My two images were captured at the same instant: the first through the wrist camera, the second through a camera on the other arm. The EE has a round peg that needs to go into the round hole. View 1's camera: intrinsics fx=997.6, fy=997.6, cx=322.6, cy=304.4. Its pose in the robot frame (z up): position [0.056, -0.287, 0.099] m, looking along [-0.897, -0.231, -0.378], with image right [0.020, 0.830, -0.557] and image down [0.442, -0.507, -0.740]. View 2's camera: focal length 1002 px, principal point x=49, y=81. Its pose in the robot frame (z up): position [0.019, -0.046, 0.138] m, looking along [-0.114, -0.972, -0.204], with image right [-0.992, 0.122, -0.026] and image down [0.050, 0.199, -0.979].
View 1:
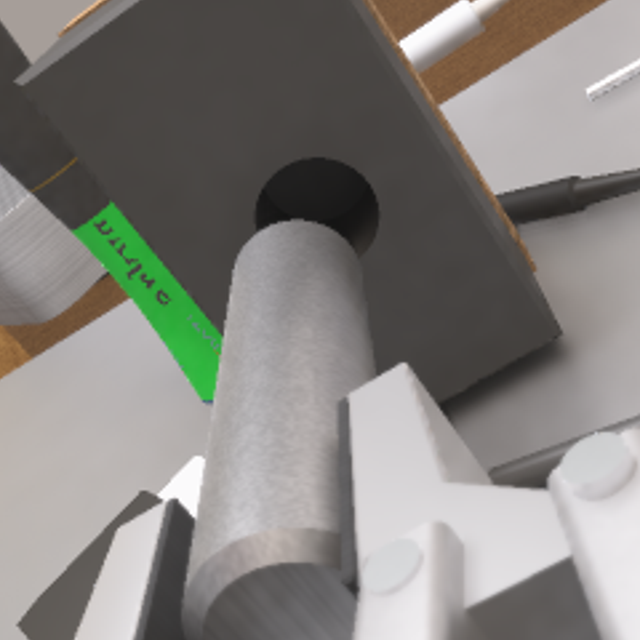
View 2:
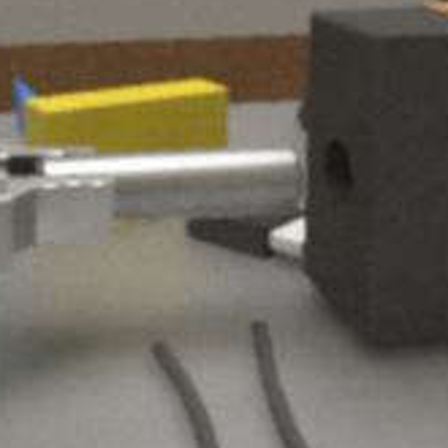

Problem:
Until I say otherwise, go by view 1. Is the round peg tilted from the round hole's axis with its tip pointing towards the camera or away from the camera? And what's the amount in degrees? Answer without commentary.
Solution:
away, 1°

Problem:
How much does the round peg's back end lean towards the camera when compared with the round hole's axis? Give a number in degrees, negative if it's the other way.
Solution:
1

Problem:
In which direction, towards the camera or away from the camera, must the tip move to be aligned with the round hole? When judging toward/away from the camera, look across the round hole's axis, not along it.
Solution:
towards

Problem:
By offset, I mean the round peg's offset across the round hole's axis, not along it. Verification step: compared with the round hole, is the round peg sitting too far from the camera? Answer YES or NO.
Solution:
YES
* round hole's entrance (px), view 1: x=317, y=217
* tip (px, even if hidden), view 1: x=297, y=276
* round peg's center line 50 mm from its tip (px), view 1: x=296, y=455
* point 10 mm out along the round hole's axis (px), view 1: x=318, y=240
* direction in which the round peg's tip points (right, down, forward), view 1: [-0.02, -0.43, 0.90]
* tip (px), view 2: x=293, y=178
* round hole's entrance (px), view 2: x=337, y=173
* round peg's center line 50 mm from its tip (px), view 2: x=130, y=187
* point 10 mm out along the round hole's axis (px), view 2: x=305, y=175
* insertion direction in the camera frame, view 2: [0.99, -0.05, 0.11]
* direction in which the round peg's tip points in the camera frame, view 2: [0.99, -0.04, 0.13]
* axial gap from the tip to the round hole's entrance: 12 mm
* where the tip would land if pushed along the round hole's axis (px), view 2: x=330, y=176
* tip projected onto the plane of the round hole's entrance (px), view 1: x=297, y=247

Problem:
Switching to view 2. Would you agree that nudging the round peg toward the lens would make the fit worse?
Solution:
No

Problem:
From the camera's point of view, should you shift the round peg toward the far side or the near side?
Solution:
The near side

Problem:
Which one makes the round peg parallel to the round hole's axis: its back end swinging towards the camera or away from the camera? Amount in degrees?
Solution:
away, 1°
